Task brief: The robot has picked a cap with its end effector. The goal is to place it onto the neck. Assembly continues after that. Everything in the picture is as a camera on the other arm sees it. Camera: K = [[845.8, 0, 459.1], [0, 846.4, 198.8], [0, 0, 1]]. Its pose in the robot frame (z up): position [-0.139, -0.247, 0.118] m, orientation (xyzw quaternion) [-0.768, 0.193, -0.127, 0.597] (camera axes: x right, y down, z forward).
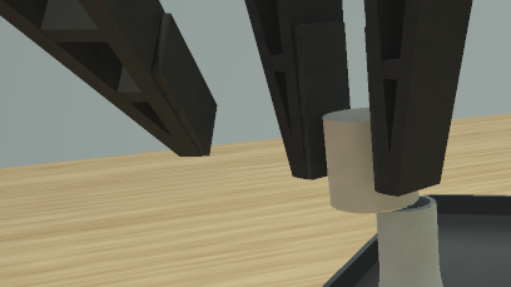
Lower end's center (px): (375, 201)
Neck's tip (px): (406, 202)
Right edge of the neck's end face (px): (436, 200)
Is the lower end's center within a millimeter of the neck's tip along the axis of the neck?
Yes
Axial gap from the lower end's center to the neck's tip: 0.3 mm
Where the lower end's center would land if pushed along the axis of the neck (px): (375, 202)
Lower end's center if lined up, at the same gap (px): (406, 201)
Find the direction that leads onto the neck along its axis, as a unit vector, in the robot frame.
[0.00, 0.00, -1.00]
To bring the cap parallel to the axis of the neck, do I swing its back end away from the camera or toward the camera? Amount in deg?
0°
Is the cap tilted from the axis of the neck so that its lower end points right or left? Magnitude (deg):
1° right
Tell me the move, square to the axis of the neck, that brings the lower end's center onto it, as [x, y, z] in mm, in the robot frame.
[5.8, -3.5, 0.0]
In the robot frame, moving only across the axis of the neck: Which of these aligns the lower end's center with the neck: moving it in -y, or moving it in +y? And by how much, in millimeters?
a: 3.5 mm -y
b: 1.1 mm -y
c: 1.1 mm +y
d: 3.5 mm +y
a
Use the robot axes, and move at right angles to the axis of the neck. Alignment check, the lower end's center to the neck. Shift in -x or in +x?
+x
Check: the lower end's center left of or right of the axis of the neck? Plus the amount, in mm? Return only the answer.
6.7 mm left
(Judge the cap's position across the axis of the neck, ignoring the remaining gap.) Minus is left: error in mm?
-6.7 mm
